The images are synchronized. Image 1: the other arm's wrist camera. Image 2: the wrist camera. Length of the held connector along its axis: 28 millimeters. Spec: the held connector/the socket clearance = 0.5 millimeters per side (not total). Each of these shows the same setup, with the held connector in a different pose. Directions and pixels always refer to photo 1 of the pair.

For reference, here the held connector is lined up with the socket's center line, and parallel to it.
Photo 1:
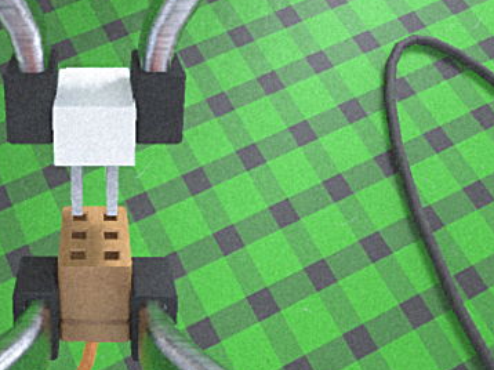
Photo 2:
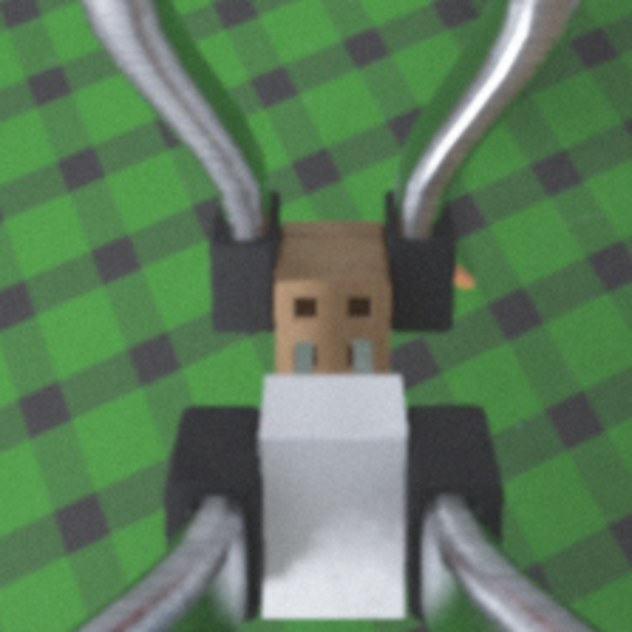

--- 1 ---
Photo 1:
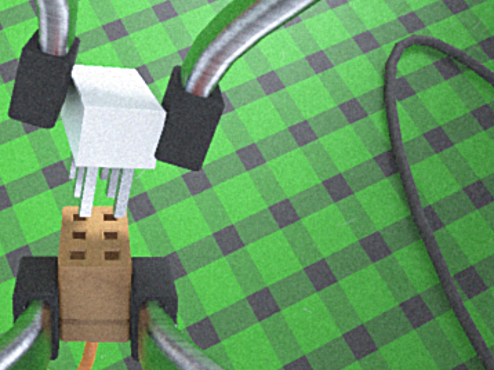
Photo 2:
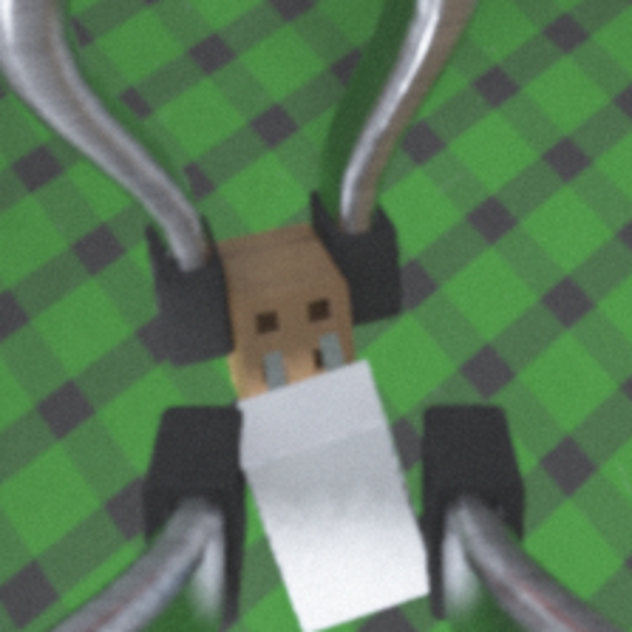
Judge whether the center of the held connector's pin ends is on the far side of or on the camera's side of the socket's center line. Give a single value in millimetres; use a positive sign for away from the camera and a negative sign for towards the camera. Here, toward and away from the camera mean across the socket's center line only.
-1.9
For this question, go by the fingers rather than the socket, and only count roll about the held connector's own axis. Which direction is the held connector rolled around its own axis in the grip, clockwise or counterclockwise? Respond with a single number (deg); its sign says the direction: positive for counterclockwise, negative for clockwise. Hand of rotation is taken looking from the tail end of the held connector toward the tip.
17
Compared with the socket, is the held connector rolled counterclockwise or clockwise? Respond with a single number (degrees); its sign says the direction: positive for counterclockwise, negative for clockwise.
11
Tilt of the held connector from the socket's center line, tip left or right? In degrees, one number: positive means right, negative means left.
-8
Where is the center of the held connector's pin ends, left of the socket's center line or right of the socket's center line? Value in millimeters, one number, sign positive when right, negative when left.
0.1
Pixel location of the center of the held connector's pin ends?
(94,194)
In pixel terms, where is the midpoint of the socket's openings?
(94,234)

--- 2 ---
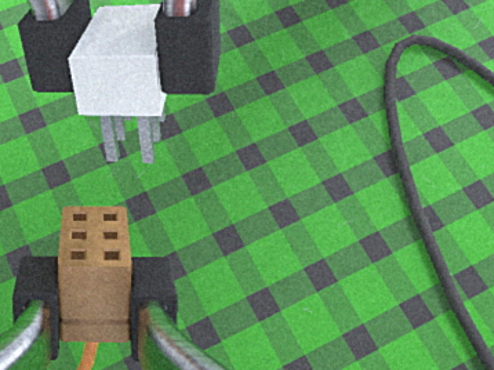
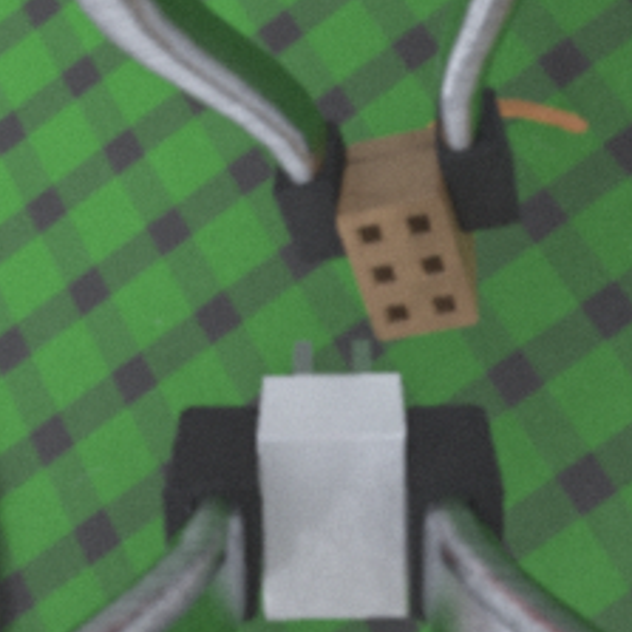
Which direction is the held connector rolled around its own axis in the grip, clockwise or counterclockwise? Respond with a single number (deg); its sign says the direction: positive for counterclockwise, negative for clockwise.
1
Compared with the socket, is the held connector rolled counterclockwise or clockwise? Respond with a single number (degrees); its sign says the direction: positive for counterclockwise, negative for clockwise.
-15
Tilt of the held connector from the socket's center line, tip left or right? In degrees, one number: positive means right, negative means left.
8
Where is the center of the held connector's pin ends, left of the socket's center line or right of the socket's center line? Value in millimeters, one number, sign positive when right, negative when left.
10.1
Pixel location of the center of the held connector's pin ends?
(137,137)
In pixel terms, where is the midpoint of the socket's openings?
(94,234)

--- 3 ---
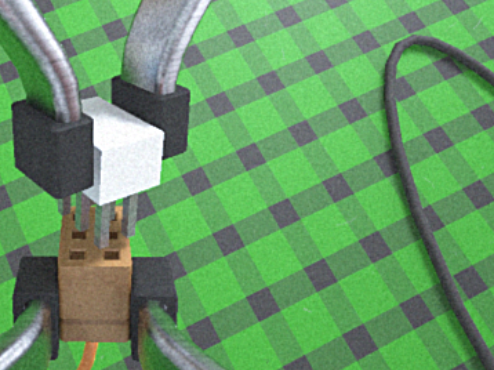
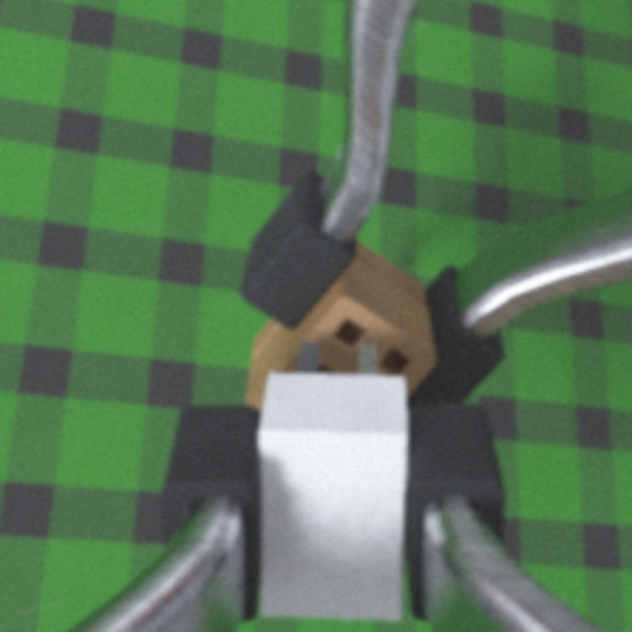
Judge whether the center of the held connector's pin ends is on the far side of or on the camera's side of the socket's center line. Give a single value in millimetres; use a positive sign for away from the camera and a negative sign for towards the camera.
0.0
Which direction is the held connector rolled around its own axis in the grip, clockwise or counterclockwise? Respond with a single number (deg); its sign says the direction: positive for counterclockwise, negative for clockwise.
-1
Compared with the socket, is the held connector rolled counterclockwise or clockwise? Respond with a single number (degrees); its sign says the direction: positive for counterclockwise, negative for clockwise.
35
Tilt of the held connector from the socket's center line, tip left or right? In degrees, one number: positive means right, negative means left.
-2
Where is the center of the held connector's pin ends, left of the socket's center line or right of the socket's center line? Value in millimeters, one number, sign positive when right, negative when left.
0.1
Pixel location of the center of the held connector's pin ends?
(95,223)
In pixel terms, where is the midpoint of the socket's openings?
(94,234)

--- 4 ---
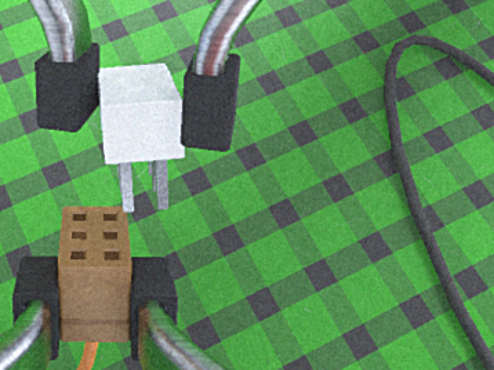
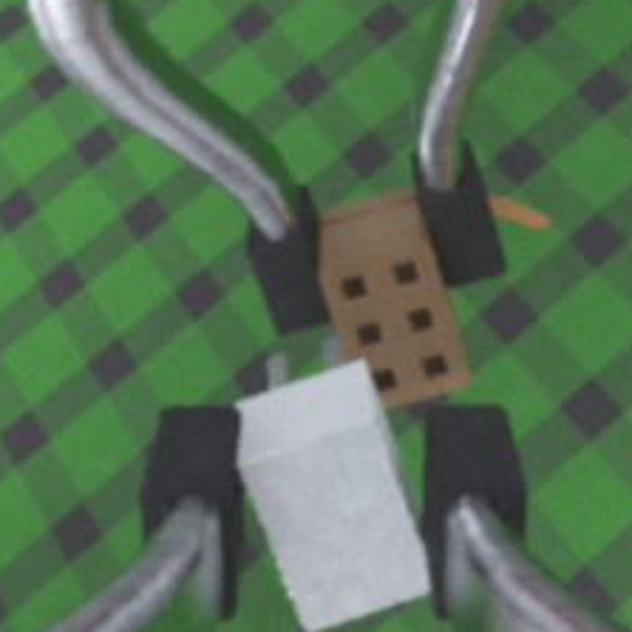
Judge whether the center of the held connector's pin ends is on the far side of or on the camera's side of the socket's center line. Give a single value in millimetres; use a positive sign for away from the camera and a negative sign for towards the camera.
2.2
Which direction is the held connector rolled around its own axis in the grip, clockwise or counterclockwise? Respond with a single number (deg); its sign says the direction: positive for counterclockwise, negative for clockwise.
19
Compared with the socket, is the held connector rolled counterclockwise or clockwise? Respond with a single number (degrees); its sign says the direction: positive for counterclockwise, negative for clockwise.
2
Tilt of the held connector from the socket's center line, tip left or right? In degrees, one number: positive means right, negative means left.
4
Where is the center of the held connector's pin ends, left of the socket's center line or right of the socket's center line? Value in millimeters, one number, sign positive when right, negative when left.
11.4
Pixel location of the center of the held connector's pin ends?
(141,189)
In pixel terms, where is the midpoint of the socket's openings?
(94,234)

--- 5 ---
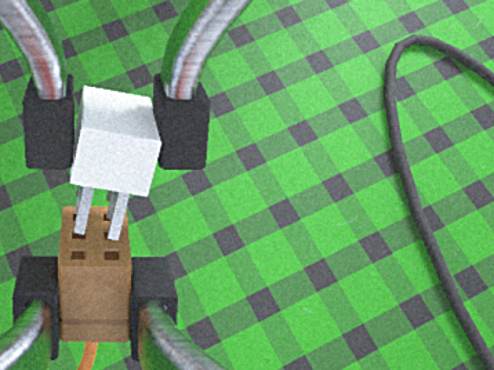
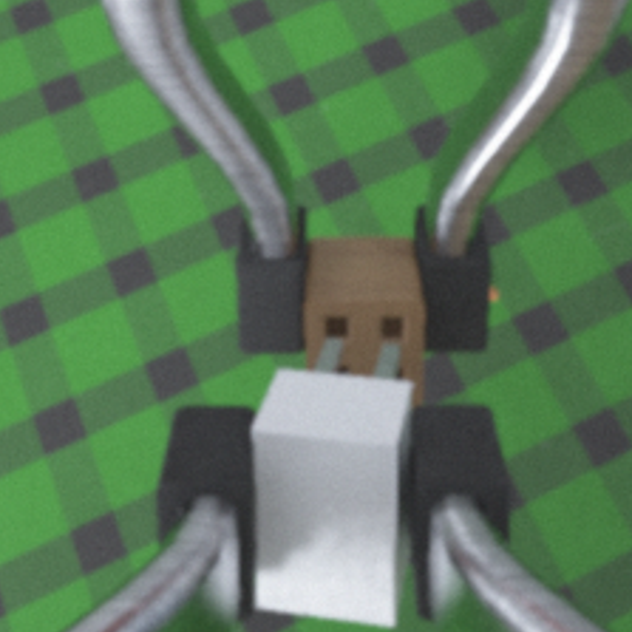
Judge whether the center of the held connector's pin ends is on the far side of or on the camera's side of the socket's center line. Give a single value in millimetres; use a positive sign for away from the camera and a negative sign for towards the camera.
-0.2
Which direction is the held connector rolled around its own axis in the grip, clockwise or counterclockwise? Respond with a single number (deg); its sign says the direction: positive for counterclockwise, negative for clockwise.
0
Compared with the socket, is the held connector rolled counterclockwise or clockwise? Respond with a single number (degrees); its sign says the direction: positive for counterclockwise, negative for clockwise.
0
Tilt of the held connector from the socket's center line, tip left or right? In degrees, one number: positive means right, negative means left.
-11
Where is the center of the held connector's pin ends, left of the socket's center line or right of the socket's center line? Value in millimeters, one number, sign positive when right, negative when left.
0.3
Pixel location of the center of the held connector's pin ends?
(95,214)
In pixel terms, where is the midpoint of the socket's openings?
(94,234)
